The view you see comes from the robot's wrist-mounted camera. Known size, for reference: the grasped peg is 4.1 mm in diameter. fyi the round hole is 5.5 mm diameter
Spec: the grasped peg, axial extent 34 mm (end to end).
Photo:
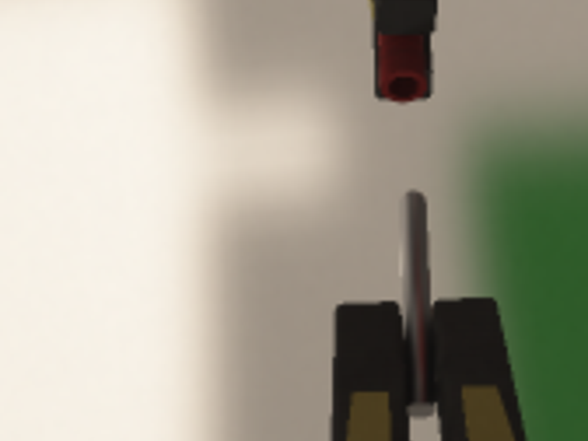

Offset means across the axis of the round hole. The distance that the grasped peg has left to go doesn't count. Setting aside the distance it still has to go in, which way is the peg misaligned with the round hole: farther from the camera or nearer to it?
Nearer
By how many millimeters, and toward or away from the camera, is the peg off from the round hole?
2 mm toward the camera.
